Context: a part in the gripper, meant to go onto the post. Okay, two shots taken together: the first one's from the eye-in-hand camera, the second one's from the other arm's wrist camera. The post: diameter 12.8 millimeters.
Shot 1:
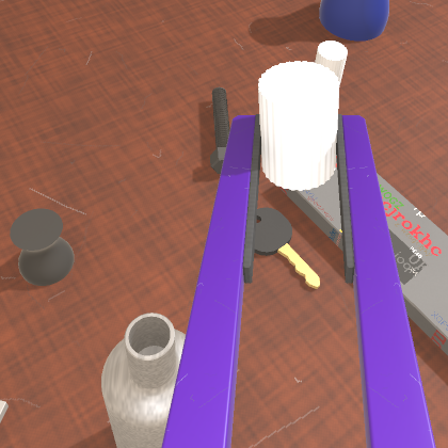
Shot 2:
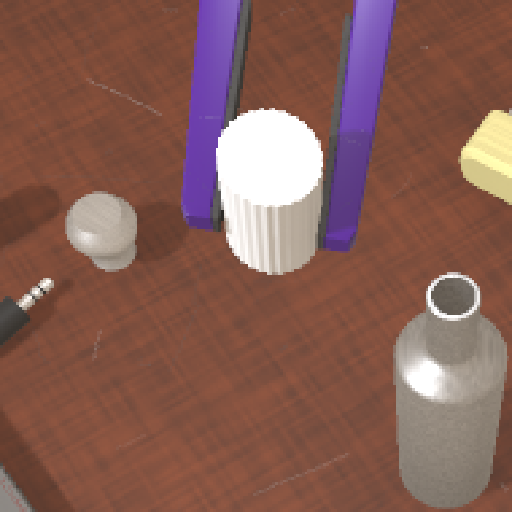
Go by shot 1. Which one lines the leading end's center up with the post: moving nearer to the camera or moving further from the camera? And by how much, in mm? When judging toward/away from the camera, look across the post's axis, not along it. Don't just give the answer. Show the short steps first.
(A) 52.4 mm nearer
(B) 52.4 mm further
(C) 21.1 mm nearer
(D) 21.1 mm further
Shot 1: leading end at (298, 164), post at (149, 335)
Shot 2: leading end at (273, 230), post at (453, 296)
Let g be the gap along the axis, d the offset away from shot 1's camera, and s the offset to the right in shot 1
s ≈ 33.5 mm
In shot 1 it looks 31.4 mm out along the axis: 0.42 g + 0.89 d - 0.21 s = 31.4
In shot 2 it looks 9.7 mm out along the axis: 0.57 g - 0.82 d + 0.01 s = 9.7
Solving: g = 46.8 mm, d = 21.1 mm
Answer: C
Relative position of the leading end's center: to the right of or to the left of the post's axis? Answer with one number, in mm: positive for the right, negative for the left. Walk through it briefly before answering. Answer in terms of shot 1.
Leading end at (298, 164), post at (149, 335)
Gap along the axis ≈ 47.5 mm
Pushed straight on, it lands at (278, 268)
Its miss has a component of 123.2 px to the right
Scale that way ≈ 3.68 px/mm
Offset = 123.2 / 3.68 = 33.5 mm
Answer: 33.5
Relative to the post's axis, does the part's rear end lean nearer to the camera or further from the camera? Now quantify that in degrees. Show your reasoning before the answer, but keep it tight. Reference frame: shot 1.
Leading end at (298, 164)
20 mm back along its center line: (298, 95)
If it were straight, that would be at (310, 104)
The difference has a component of 9.6 px further from the camera
At about 3.35 px/mm, that's 9.6 / 3.35 = 2.9 mm
Its rear end leans asin(2.9 / 20) = 8° that way, so its leading end points nearer to the camera
Answer: 8° further
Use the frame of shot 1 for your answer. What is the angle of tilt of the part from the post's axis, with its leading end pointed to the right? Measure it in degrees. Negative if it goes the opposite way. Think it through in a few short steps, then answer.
Leading end at (298, 164)
20 mm back along its center line: (298, 95)
If it were straight, that would be at (310, 104)
The difference has a component of 11.3 px to the left
At about 4.69 px/mm, that's 11.3 / 4.69 = 2.4 mm
Its rear end leans asin(2.4 / 20) = 7° that way, so its leading end points to the right
Answer: 7
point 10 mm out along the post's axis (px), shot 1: (147, 318)
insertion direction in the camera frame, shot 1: [-0.13, 0.68, 0.72]
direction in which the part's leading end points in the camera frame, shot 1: [0.00, 0.78, 0.62]
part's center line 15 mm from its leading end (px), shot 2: (271, 185)
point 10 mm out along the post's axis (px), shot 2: (455, 269)
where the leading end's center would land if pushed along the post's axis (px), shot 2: (301, 367)
